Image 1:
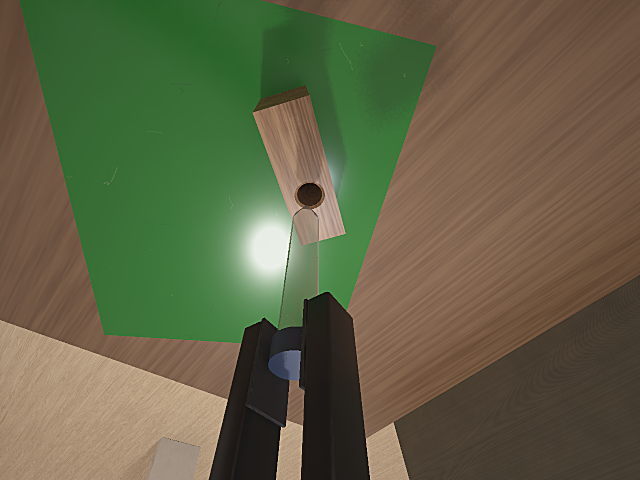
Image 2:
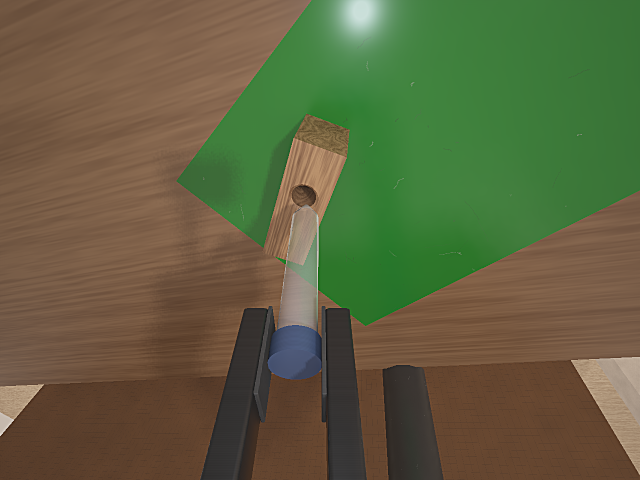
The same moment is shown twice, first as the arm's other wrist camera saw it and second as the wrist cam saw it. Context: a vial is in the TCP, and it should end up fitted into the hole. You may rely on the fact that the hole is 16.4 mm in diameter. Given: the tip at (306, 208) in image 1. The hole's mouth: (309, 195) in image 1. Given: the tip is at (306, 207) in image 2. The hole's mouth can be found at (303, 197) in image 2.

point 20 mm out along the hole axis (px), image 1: (311, 209)
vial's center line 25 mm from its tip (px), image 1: (304, 231)
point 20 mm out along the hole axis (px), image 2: (298, 214)
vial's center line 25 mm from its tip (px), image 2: (304, 230)
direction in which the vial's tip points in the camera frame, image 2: [0.00, -0.60, 0.80]
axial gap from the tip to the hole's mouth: 0.013 m
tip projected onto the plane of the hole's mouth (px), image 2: (309, 197)
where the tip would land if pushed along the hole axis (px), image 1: (305, 199)
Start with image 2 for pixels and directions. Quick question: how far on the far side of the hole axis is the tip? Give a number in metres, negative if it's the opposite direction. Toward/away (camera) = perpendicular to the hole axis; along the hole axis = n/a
-0.002
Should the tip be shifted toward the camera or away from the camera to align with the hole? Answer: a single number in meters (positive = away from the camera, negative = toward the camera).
0.002
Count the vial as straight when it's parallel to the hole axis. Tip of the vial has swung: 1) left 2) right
1
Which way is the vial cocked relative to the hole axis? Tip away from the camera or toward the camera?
away
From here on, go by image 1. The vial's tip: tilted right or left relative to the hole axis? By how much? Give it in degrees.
5° right
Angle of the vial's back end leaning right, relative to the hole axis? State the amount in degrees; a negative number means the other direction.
-5
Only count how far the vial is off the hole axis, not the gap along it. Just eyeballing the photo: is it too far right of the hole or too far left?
It's too far left.
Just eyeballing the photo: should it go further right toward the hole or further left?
It should go further right.
